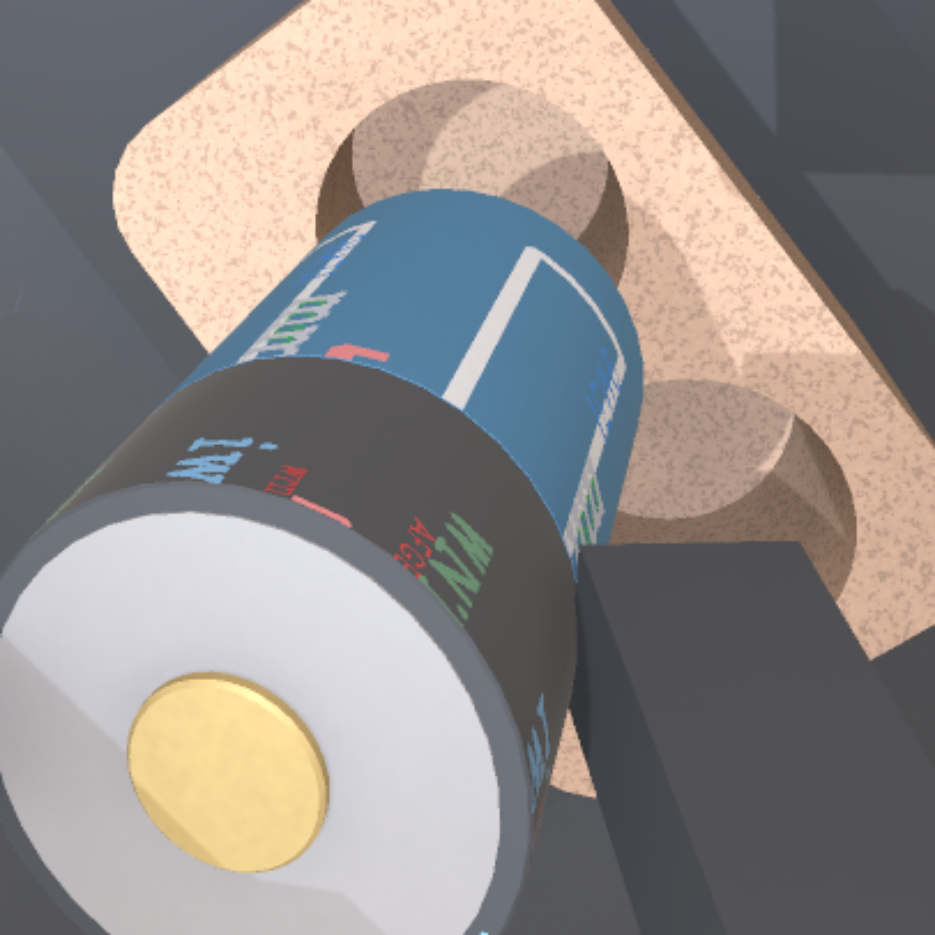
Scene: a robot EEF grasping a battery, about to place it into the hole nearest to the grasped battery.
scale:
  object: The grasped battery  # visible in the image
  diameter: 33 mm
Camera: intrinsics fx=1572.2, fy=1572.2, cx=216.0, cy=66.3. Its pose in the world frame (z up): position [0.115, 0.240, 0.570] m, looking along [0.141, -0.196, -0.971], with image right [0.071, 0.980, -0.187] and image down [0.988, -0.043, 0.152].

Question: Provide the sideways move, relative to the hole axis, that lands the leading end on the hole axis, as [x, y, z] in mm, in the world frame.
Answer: [-4.5, 0.4, 0.0]
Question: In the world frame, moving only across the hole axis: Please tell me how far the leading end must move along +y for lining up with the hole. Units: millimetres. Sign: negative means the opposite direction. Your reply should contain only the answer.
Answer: 0
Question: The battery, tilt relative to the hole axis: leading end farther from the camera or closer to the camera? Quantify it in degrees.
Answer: 3° closer
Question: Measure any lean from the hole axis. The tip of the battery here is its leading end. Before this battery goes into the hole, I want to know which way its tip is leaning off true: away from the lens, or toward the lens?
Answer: Toward the lens
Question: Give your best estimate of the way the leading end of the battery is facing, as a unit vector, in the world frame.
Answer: [-0.03, 0.17, -0.99]
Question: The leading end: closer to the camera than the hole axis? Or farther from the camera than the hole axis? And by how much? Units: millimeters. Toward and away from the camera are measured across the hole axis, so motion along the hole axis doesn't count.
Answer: 5 mm farther
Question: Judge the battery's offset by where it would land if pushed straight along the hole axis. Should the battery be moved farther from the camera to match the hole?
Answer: No
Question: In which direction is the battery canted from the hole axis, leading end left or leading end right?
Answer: right
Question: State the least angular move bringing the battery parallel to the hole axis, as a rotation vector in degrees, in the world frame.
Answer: [-10, -2, 0]
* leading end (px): (456, 363)
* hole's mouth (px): (469, 231)
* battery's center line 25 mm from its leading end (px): (389, 482)
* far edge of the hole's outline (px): (451, 378)
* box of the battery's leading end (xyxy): [283, 188, 644, 532]
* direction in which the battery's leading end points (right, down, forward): [0.34, -0.19, 0.92]
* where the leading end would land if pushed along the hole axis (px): (467, 272)
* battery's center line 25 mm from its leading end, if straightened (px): (444, 474)
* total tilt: 10°
